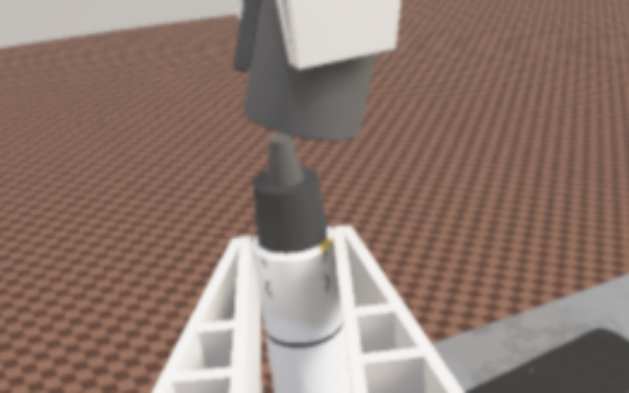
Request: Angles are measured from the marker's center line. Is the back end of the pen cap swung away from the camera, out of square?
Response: Yes

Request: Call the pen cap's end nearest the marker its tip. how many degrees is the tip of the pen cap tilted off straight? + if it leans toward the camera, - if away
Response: +5°

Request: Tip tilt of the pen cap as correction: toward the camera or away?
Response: As correction, the tip should be tilted 5° away from the camera.

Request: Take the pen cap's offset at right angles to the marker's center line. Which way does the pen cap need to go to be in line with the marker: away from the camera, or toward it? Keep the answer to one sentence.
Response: It needs to go away from the camera.

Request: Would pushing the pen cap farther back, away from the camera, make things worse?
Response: No

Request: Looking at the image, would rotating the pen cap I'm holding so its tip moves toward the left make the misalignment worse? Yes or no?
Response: Yes

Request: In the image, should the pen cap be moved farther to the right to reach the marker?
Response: No
